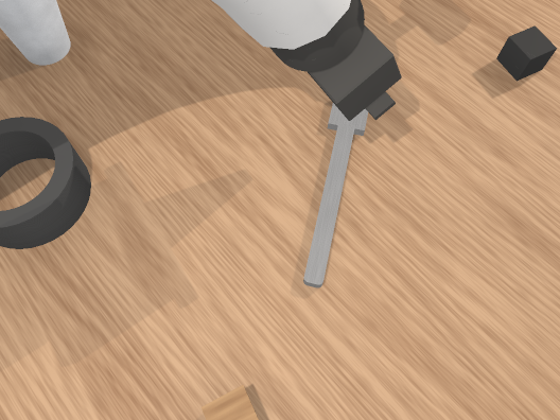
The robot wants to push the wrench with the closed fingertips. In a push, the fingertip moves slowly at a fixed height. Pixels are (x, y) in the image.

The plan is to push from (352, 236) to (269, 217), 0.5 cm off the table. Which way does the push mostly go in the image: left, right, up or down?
left

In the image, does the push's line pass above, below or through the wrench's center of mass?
Below it

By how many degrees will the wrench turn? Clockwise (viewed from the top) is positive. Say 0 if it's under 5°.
34
